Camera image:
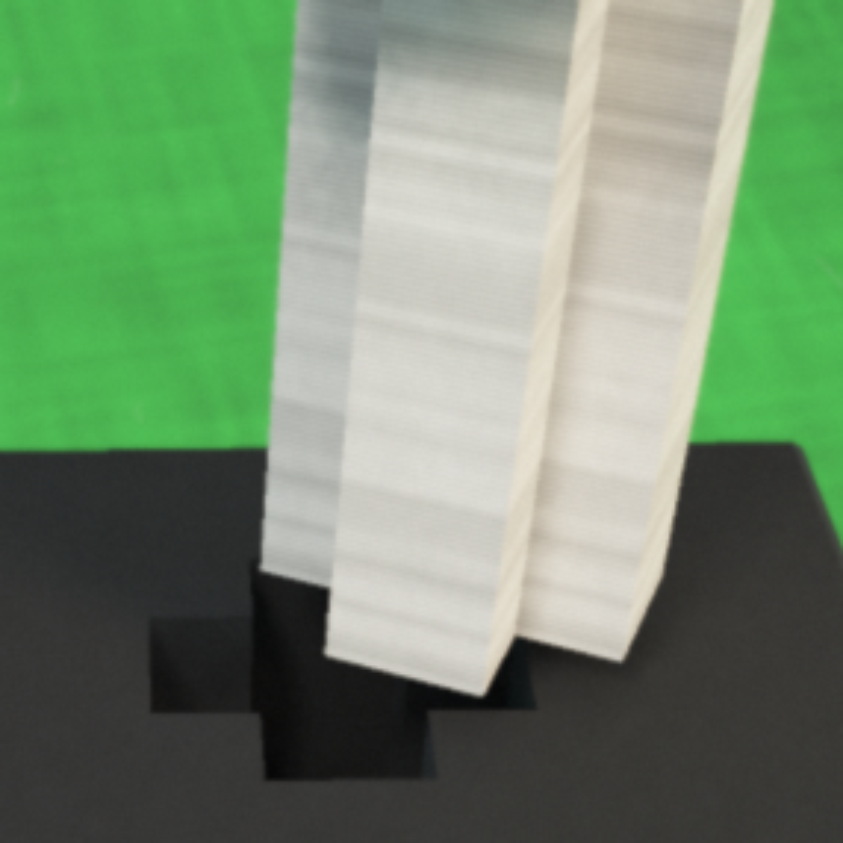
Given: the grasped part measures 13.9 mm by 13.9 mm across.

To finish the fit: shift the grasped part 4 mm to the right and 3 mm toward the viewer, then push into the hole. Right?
No. That move goes the wrong way. Roll the grasped part 23° anticlockwise, as seen from its back end. Shift the grasped part 4 mm to the left and 3 mm toward the viewer. Then guide it straight in.
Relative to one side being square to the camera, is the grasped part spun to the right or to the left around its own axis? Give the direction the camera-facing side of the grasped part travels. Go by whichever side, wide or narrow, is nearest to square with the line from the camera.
left
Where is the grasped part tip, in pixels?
[461, 572]
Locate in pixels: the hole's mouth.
[337, 662]
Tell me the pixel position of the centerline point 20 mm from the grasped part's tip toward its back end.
[526, 67]
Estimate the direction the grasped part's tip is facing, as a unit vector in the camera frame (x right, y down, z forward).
[0.00, 0.75, 0.66]
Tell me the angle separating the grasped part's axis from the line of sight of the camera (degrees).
55°
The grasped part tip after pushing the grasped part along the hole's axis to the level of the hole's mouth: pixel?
[456, 620]
